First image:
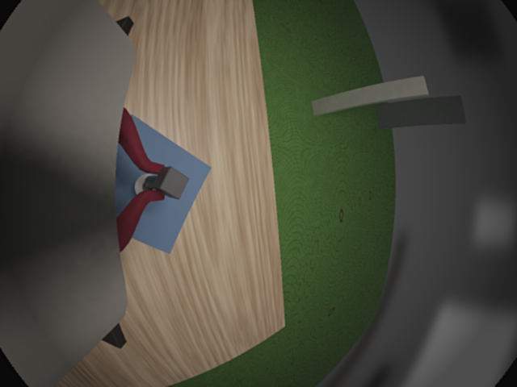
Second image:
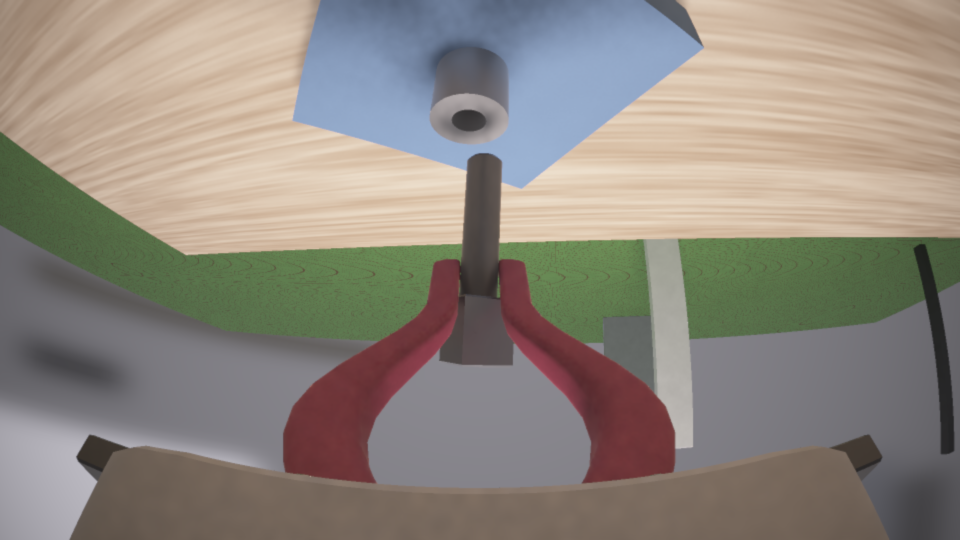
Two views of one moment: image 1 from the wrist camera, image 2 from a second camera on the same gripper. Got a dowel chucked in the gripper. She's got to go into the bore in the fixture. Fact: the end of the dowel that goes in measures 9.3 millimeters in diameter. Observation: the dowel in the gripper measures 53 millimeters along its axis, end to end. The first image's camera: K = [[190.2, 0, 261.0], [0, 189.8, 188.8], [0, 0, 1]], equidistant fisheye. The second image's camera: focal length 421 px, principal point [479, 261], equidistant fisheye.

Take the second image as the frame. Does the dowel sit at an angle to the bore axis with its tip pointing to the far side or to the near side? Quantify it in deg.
10 degrees to the near side
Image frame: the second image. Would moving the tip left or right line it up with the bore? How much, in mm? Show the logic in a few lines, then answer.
Tip at [484, 158], bore at [468, 120]
Gap along the axis ≈ 12.2 mm
Pushed straight in, it lands at [486, 123]
Its miss has a component of 17.6 px right
Scale that way ≈ 3.6 px/mm
Offset = 17.6 / 3.6 = 4.9 mm
Answer: 4.9 mm left
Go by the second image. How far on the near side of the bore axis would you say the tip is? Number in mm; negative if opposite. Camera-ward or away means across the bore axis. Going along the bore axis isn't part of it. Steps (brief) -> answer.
Tip at [484, 158], bore at [468, 120]
Gap along the axis ≈ 12.2 mm
Pushed straight in, it lands at [486, 123]
Its miss has a component of 1.9 px to the far side
Scale that way ≈ 2.28 px/mm
Offset = 1.9 / 2.28 = 0.8 mm
Answer: -0.8
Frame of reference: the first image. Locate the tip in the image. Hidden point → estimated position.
[149, 181]
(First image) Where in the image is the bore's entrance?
[147, 187]
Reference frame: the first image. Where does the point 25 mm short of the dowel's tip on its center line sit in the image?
[159, 182]
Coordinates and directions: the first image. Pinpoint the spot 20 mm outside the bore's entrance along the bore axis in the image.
[149, 188]
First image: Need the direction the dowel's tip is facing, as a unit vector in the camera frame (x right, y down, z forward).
[-0.75, -0.05, 0.66]
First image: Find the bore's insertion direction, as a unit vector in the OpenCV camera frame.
[-0.62, -0.04, 0.79]
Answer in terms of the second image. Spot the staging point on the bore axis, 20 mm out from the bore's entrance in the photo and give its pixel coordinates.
[464, 180]
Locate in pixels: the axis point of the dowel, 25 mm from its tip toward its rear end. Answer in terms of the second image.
[480, 251]
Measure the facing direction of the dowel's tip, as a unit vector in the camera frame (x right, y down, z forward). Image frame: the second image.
[0.05, -0.98, 0.19]
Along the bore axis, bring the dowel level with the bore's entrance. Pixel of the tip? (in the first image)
[148, 181]
